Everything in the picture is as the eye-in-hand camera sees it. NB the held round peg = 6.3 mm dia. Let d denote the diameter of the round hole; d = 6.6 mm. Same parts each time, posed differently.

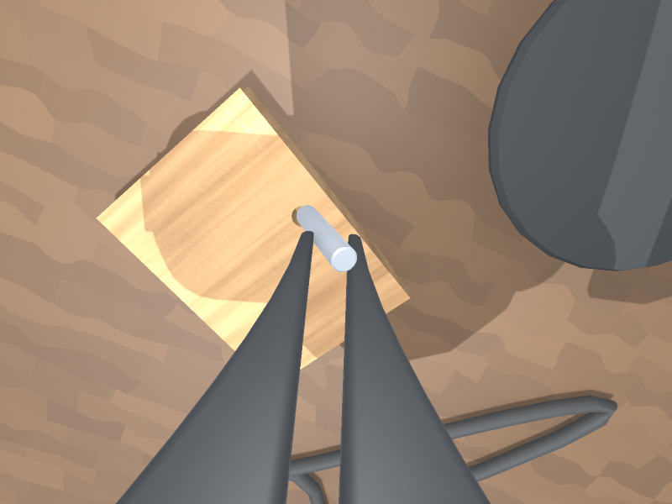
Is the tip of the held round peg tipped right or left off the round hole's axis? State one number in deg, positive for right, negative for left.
-19
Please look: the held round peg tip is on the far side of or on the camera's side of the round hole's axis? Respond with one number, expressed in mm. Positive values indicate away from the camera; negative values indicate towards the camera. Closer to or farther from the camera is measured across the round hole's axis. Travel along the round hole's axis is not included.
-2.4
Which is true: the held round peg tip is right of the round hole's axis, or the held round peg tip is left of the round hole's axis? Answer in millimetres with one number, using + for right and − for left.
1.0
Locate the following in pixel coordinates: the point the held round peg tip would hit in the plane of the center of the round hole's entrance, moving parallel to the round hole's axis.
(307, 210)
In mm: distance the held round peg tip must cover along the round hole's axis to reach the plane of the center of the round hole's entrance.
4.5 mm

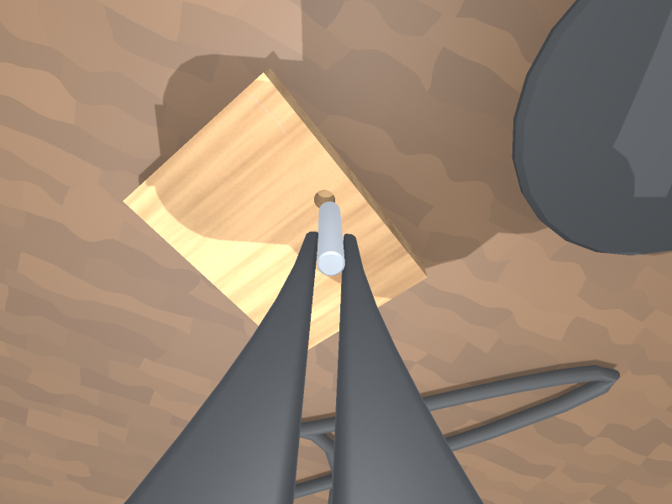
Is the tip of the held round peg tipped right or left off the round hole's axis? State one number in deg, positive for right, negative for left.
-2
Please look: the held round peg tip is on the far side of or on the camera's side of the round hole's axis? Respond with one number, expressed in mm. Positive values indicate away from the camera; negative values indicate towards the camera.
0.1
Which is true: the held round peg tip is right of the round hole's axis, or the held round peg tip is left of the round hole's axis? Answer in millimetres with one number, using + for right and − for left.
1.8
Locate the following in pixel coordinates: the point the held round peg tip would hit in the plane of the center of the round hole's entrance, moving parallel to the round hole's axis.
(330, 201)
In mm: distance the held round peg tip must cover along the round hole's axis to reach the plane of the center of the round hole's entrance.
7.9 mm

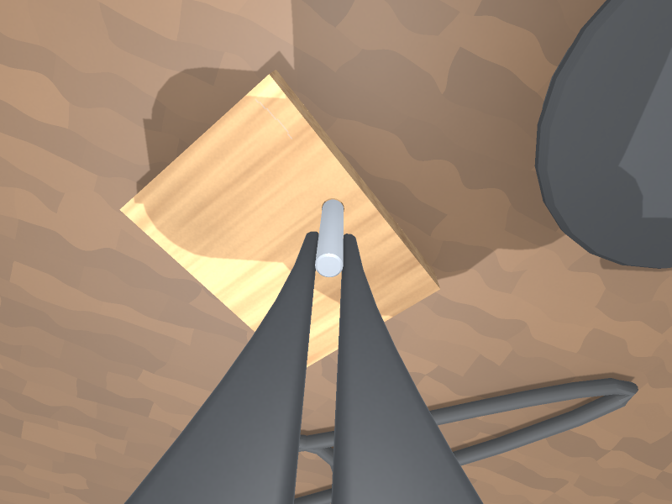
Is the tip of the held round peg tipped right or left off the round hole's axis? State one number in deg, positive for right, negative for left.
0
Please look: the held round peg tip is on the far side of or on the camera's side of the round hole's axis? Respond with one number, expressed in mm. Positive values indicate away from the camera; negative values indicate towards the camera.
0.0
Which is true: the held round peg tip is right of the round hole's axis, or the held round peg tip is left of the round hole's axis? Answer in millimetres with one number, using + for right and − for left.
0.0
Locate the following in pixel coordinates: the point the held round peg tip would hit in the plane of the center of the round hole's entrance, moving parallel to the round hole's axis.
(332, 208)
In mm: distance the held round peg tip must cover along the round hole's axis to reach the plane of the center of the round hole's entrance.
0.1 mm

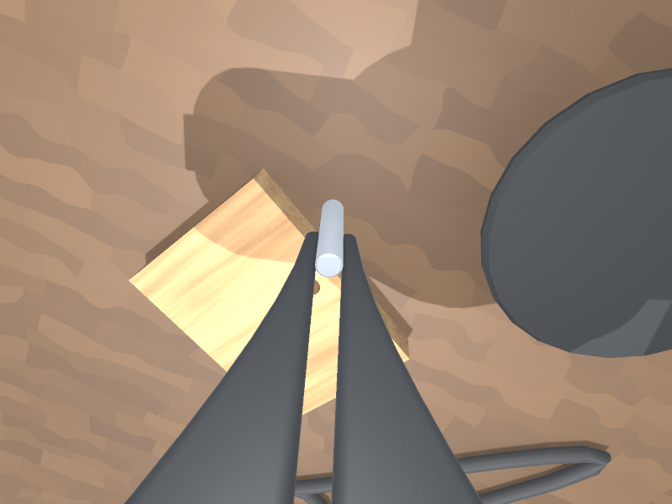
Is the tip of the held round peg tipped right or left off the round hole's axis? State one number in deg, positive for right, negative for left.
-5
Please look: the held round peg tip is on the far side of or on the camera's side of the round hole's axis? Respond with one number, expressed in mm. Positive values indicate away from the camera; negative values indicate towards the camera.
-29.8
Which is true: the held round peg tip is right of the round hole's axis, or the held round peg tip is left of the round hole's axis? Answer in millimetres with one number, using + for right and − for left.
0.0
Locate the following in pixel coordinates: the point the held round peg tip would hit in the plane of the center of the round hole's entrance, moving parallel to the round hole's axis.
(334, 205)
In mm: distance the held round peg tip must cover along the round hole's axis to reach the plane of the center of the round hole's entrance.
3.1 mm

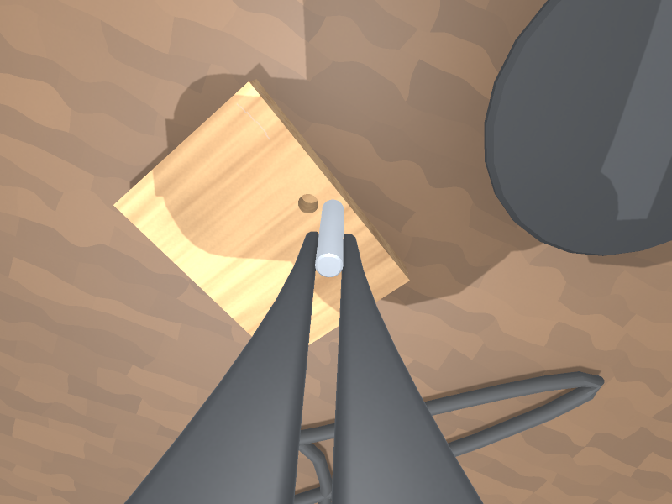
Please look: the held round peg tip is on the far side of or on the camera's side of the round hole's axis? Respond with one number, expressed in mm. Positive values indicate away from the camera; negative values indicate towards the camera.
-3.8
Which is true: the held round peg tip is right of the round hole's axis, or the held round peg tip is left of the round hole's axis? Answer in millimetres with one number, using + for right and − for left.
7.7
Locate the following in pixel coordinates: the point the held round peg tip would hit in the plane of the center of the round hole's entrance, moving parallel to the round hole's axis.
(333, 196)
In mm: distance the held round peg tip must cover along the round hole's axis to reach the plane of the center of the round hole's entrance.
11.9 mm

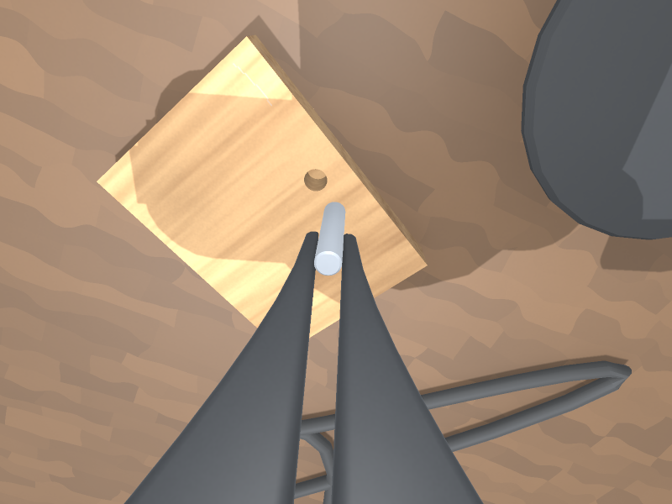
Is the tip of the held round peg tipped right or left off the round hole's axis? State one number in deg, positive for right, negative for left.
2
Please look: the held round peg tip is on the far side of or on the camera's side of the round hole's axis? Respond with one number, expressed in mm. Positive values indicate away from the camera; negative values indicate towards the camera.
8.4
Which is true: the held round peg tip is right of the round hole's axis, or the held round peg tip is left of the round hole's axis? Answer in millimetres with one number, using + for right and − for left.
6.5
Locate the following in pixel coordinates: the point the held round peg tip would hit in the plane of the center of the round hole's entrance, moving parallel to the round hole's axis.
(334, 210)
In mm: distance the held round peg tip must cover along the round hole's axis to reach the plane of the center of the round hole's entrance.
0.9 mm

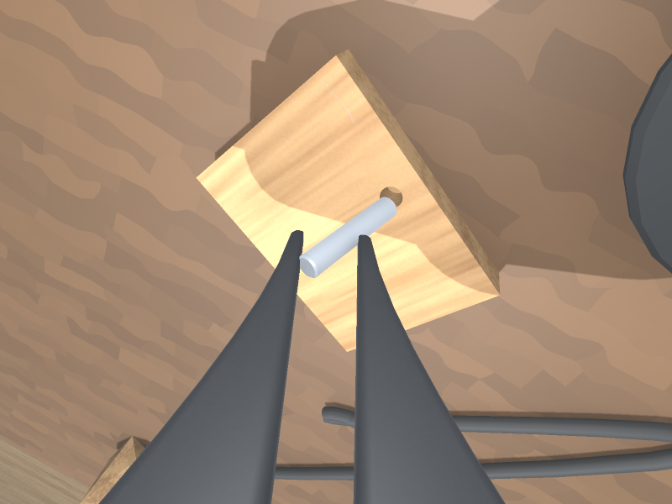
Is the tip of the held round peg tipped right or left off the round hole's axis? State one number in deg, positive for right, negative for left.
21
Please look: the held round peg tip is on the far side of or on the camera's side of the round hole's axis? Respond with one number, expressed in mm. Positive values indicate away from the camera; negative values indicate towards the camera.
1.2
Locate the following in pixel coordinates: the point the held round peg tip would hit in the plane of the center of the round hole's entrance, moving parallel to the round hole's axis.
(390, 201)
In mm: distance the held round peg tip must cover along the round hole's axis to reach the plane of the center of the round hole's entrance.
3.5 mm

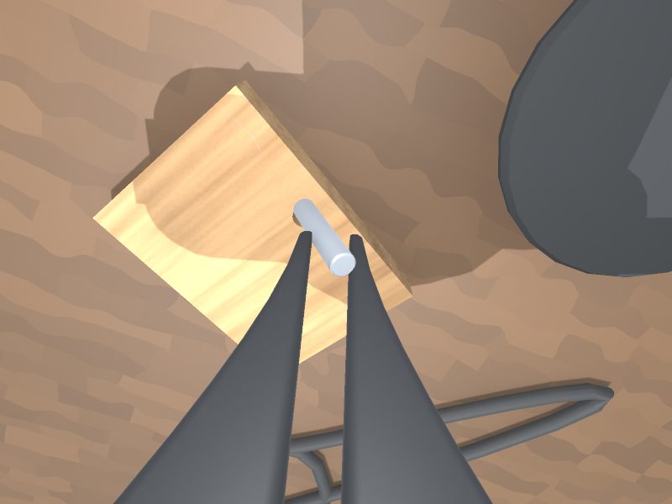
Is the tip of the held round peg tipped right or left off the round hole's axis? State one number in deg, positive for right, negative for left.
-21
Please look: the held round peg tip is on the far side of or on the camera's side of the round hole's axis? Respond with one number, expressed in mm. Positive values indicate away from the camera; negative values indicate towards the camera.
-3.3
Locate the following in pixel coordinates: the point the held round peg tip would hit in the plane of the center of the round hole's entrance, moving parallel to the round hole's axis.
(303, 206)
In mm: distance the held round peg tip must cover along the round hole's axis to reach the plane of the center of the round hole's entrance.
1.1 mm
